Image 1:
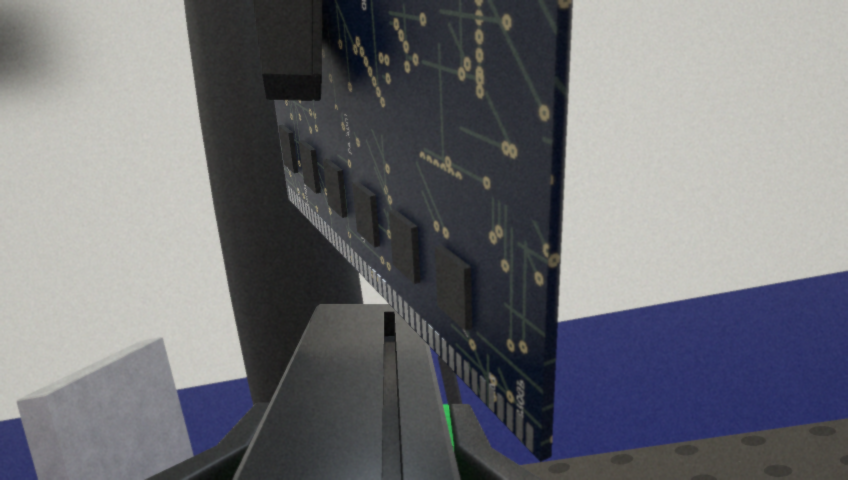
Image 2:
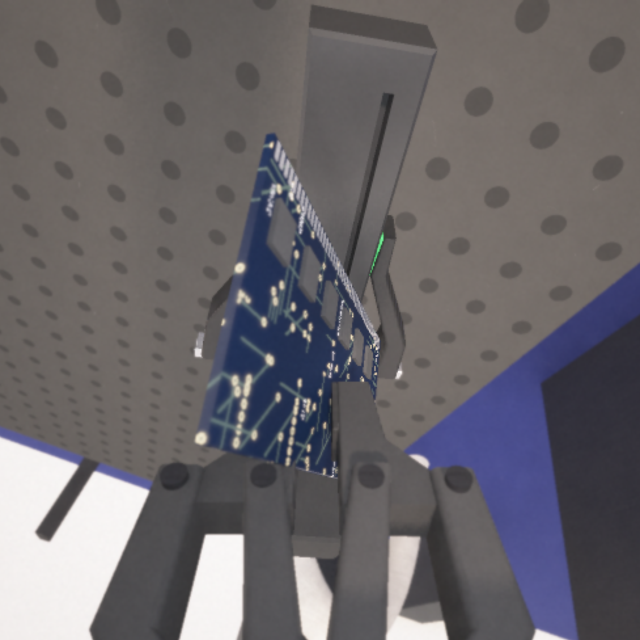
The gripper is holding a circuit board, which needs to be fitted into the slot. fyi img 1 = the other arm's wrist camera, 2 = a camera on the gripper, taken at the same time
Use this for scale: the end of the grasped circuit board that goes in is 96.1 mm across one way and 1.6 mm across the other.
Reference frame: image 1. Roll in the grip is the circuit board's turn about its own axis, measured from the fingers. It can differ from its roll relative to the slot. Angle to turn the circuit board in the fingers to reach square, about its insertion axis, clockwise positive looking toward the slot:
+18.4°
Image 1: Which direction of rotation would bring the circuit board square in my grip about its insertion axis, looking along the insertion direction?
Clockwise
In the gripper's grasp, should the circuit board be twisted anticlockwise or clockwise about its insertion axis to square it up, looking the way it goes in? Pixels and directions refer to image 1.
Clockwise
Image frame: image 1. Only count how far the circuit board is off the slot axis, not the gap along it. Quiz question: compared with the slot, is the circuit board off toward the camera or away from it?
Away from it
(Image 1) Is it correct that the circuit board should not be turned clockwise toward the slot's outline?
No
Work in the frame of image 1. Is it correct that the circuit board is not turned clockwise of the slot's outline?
Yes
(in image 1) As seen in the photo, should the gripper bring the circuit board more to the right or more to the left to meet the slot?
It should bring it more to the right.
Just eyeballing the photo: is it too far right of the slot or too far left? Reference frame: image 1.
It's too far left.
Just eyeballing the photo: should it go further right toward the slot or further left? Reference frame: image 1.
It should go further right.
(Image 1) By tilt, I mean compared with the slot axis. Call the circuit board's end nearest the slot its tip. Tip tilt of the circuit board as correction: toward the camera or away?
As correction, the tip should be tilted 18.4° toward the camera.
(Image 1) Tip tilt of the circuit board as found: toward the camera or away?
As found, the tip is tilted 18.4° away from the camera.
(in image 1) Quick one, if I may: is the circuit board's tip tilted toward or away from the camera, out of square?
Away
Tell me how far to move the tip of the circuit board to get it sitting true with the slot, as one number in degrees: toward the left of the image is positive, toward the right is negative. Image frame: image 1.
4.3°
